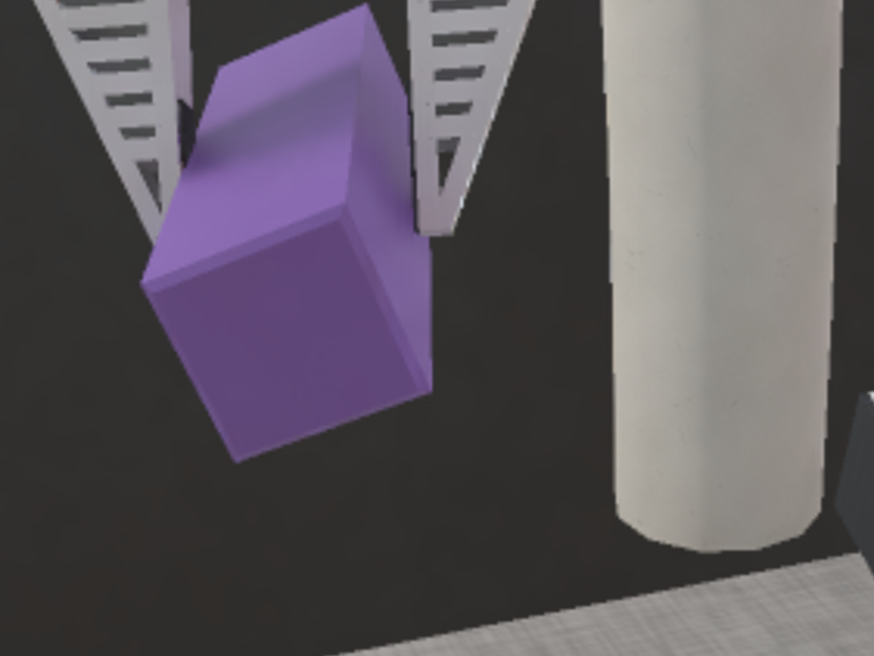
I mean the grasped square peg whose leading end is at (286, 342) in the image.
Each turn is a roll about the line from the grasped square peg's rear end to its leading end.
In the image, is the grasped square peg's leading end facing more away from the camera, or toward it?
Toward

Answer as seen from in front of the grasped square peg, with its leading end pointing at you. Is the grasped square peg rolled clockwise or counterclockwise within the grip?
Counterclockwise

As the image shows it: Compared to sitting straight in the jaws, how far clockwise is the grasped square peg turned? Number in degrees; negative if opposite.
-19
